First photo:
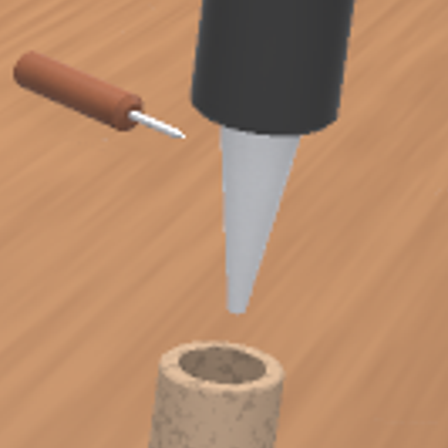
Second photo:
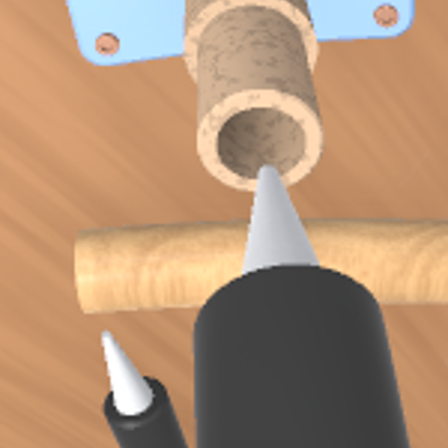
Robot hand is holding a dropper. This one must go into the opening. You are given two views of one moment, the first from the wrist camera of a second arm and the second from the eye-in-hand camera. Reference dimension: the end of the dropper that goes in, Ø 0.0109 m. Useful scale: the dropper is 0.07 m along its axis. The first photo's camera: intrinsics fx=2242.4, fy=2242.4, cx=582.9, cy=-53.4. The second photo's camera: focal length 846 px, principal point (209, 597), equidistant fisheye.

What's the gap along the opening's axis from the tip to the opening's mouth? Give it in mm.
7.6 mm
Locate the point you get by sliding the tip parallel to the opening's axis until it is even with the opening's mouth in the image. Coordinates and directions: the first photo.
(229, 365)
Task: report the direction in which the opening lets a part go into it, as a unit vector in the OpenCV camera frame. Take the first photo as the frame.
[-0.16, 0.97, 0.20]
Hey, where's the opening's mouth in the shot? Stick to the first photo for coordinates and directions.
(222, 365)
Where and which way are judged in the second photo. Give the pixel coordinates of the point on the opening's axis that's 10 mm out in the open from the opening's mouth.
(265, 188)
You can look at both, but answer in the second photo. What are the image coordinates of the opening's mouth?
(261, 144)
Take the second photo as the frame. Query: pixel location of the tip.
(268, 172)
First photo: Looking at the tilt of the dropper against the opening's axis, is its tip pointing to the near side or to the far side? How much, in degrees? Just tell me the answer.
far side, 1°
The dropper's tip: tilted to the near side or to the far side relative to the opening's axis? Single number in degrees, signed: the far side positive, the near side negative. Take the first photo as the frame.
1
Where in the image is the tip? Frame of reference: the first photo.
(236, 310)
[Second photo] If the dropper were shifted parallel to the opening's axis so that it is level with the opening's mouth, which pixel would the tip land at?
(264, 139)
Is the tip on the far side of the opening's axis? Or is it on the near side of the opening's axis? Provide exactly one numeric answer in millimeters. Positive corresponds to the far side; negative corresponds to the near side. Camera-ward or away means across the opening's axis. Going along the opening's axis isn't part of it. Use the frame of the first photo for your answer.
0.1
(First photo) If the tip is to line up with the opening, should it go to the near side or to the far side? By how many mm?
near side, 0.1 mm
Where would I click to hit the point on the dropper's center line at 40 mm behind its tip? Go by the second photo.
(300, 433)
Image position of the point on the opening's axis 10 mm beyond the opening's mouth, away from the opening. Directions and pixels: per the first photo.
(232, 293)
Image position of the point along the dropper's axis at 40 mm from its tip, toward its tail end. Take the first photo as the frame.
(276, 13)
